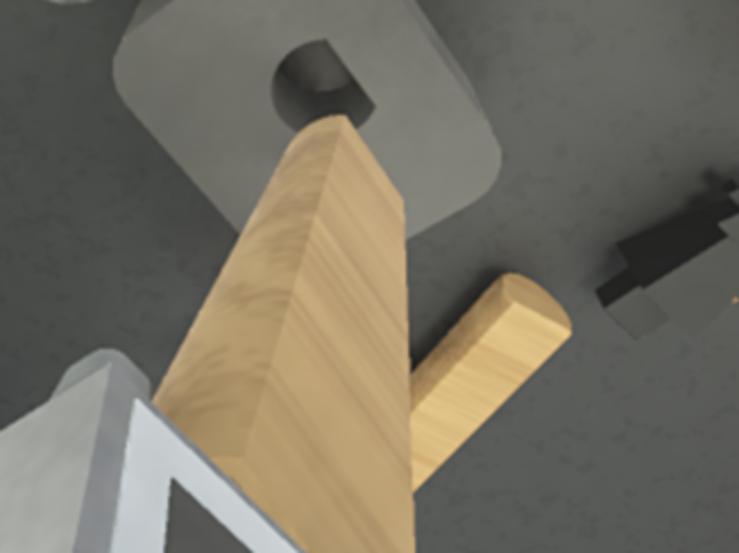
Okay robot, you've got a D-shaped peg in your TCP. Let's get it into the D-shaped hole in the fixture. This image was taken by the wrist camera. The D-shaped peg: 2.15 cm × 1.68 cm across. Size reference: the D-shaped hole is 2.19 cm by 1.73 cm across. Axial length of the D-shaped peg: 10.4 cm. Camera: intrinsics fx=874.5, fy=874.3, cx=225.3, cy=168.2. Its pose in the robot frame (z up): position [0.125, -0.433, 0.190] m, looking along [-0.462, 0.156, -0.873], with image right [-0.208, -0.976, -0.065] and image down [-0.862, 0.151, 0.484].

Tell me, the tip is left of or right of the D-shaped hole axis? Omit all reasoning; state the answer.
right
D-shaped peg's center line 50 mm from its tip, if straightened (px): (366, 382)
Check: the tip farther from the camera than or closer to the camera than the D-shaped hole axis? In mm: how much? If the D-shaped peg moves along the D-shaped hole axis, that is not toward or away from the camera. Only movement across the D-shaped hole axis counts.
farther, 2 mm
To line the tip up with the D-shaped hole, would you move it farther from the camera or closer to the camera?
closer
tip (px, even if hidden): (344, 176)
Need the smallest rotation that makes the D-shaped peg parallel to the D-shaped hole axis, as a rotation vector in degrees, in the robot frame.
[4, -16, 0]
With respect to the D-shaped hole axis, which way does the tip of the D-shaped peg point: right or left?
right
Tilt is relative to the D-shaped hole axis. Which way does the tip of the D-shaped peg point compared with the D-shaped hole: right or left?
Right
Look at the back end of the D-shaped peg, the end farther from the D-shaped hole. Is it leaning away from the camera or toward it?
Toward it
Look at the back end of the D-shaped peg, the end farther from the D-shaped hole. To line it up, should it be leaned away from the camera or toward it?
Away
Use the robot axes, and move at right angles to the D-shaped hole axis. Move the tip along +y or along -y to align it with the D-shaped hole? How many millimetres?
+y, 2 mm
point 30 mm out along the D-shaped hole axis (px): (331, 161)
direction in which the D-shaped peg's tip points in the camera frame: [0.18, -0.24, 0.95]
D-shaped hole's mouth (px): (325, 90)
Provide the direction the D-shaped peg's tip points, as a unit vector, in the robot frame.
[-0.27, -0.07, -0.96]
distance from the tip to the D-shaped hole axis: 3 mm
